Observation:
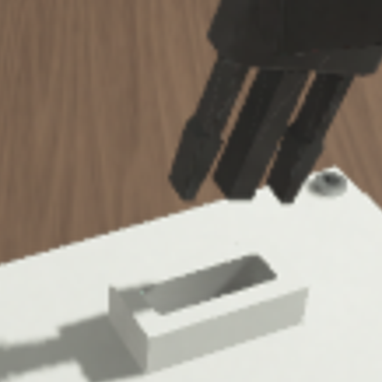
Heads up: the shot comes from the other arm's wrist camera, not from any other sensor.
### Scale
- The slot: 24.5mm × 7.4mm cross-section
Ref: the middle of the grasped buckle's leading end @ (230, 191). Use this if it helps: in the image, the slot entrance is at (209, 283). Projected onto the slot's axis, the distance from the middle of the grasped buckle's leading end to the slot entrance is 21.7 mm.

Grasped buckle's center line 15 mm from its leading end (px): (263, 117)
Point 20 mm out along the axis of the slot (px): (220, 197)
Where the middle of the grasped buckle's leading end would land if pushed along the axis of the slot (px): (217, 285)
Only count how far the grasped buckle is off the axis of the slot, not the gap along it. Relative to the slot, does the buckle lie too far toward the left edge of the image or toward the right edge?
It lies too far toward the right edge.
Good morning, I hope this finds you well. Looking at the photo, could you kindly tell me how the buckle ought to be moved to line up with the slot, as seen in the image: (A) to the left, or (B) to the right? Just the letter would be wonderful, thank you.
A
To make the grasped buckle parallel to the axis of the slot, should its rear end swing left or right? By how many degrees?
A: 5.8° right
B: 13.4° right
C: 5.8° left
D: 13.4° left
D
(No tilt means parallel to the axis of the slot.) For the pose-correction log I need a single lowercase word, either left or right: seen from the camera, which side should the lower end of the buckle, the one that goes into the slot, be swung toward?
right
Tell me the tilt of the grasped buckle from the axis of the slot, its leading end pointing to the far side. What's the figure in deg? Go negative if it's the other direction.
-8.1
